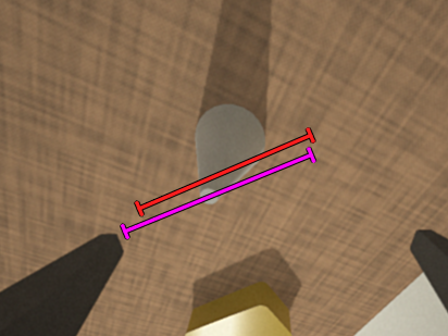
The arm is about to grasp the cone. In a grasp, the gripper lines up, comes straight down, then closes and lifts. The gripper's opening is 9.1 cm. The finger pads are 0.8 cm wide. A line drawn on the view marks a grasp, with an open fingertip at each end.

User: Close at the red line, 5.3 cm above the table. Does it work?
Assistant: Yes.
